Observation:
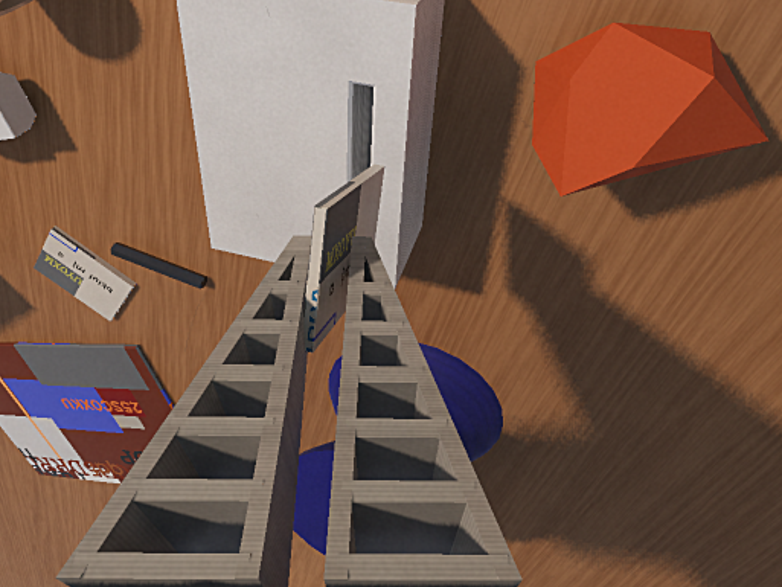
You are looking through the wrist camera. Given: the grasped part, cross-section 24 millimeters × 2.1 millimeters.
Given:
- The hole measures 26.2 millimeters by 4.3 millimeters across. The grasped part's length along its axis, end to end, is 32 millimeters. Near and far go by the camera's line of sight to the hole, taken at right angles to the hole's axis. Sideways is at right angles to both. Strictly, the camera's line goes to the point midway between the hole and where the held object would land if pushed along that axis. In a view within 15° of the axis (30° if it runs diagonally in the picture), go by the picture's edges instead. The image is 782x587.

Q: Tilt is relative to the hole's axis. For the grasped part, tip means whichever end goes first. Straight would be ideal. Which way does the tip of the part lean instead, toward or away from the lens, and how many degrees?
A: Away from the lens, 15°
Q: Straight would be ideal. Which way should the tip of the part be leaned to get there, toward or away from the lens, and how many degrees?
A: Toward the lens, 15°
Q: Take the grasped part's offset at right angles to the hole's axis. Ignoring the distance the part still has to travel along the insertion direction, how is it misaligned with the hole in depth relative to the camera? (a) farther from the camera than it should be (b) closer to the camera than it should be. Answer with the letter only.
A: a
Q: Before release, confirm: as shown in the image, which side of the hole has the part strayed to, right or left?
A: Right
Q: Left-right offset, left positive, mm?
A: -10.1 mm
